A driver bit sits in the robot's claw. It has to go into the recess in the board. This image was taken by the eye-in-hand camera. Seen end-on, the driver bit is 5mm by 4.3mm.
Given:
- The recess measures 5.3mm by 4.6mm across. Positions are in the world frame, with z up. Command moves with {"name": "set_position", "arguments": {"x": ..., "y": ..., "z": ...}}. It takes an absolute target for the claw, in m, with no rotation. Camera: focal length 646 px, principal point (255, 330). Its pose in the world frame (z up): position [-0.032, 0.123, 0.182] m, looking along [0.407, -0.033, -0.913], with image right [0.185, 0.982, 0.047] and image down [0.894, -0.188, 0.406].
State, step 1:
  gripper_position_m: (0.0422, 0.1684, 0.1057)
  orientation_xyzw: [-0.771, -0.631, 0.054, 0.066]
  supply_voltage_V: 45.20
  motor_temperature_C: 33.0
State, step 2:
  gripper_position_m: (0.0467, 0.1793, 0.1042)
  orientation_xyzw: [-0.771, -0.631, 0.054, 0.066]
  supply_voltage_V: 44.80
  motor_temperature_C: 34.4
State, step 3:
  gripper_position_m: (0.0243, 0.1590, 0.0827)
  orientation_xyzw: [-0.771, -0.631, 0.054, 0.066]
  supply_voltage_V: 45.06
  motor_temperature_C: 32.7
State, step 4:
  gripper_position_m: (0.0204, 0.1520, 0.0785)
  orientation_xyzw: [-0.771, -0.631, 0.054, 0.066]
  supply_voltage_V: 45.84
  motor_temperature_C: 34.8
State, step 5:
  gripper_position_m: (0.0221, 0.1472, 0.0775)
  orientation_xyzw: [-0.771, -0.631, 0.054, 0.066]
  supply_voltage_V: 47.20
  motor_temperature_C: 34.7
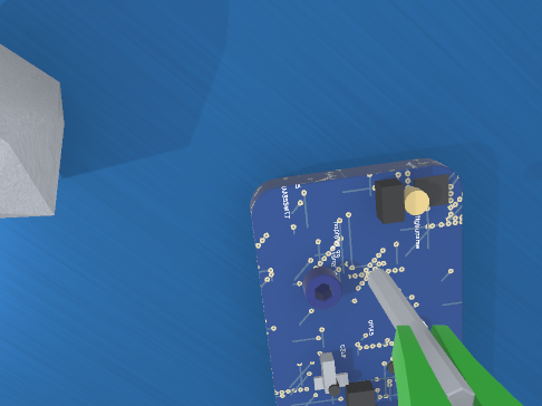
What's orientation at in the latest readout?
[-0.771, -0.631, 0.054, 0.066]
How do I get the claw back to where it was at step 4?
{"name": "set_position", "arguments": {"x": 0.0204, "y": 0.1520, "z": 0.0785}}
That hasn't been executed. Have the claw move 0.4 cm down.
{"name": "set_position", "arguments": {"x": 0.0221, "y": 0.1472, "z": 0.0735}}
